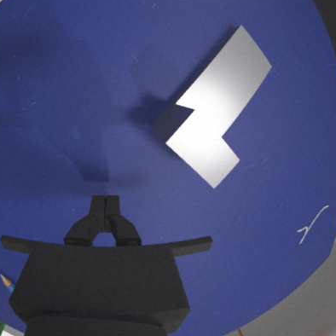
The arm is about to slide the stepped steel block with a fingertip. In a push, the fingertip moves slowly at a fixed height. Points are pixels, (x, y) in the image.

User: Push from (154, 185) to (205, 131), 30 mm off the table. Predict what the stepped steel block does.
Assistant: It slides along with almost no turn.
